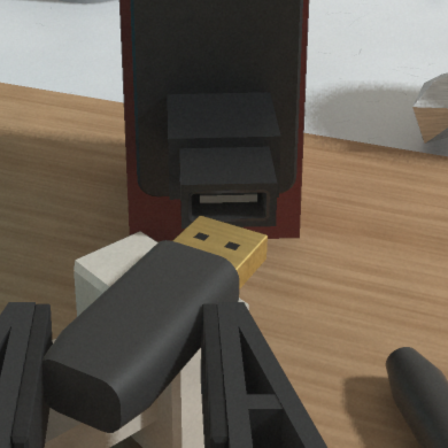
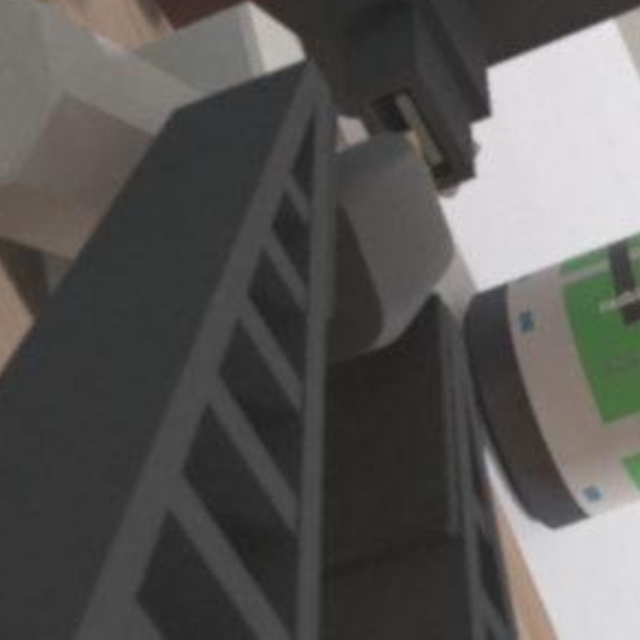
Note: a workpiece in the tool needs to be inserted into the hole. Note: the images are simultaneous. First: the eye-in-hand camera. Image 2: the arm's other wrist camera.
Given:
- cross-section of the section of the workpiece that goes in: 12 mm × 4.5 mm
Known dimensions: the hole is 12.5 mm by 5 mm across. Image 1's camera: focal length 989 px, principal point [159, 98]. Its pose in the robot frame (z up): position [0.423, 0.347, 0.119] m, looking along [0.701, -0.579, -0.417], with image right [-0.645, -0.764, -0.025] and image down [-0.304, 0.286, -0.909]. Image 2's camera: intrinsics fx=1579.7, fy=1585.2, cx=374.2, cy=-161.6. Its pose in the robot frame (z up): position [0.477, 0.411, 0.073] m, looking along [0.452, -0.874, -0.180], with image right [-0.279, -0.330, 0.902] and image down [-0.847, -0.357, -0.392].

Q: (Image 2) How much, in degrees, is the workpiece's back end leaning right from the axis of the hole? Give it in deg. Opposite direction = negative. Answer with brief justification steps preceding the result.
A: Tip at [414, 191]
30 mm back along its center line: [353, 247]
If it were straight, that would be at [421, 409]
The difference has a component of 62.4 px left
At about 11.75 px/mm, that's 62.4 / 11.75 = 5.3 mm
Its back end leans asin(5.3 / 30) = 10° that way, so its tip points right
Answer: -10
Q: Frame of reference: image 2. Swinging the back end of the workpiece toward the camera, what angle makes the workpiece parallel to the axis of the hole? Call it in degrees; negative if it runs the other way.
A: -29
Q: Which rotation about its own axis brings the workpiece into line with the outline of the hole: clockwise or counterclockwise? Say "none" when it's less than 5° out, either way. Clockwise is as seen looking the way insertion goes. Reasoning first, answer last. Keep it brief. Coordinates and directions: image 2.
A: Across its tip, its midline runs from [393, 136] to [435, 247]
Matched to the hole, that would run from [391, 136] to [436, 247]
So it's rolled about 1° clockwise
Answer: none
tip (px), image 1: [232, 236]
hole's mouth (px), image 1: [228, 205]
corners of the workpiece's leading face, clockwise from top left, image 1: [199, 214], [268, 234], [267, 259], [199, 238]
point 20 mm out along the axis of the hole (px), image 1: [237, 275]
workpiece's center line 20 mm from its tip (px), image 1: [170, 301]
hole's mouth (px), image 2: [411, 137]
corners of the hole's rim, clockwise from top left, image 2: [366, 102], [408, 85], [456, 171], [415, 188]
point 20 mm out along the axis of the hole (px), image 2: [416, 259]
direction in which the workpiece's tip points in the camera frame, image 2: [0.20, 0.06, 0.98]
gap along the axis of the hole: 9.5 mm
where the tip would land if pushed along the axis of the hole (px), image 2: [412, 137]
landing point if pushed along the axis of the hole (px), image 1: [229, 205]
